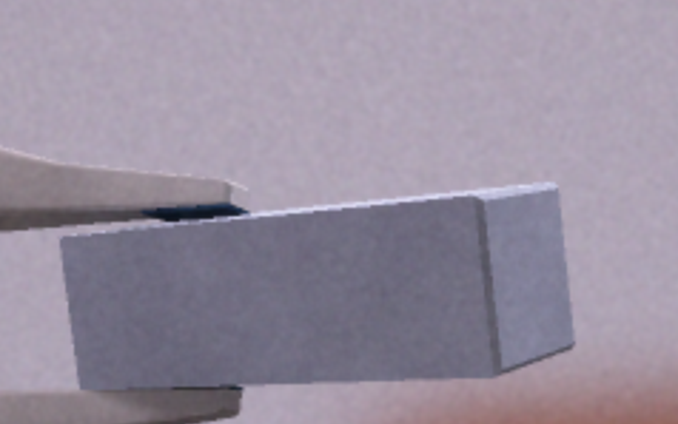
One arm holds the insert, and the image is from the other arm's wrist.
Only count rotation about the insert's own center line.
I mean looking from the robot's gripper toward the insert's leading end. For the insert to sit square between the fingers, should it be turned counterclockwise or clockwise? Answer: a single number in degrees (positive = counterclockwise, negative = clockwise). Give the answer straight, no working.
+16
